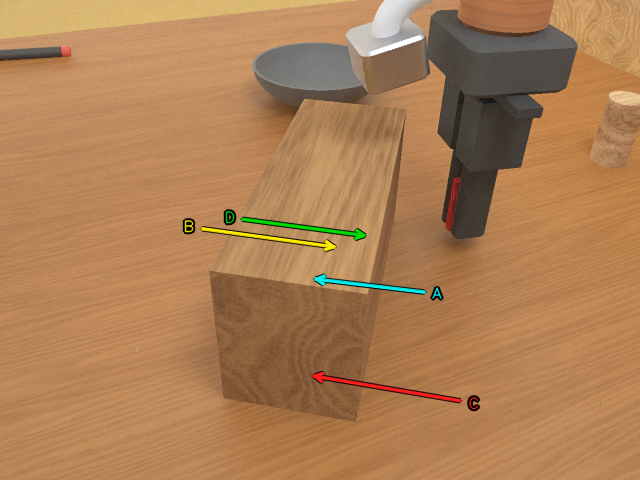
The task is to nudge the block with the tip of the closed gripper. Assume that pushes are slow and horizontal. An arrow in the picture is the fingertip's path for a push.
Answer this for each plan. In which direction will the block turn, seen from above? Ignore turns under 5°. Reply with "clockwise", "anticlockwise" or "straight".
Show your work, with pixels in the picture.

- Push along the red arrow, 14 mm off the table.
Center of mass: (326, 235)
Path: (459, 400) to (314, 376)
Looking along the push, its line passes 76 mm left of the center of mass.
Pushing on the left turns it clockwise.
Answer: clockwise
